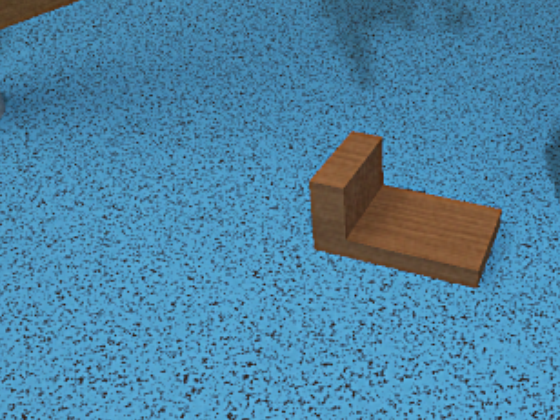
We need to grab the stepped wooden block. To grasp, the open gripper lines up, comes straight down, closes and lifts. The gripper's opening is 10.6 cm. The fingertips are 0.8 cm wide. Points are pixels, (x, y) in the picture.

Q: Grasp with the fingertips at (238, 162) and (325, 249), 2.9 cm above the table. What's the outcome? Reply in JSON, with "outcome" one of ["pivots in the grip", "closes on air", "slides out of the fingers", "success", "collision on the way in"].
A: {"outcome": "closes on air"}
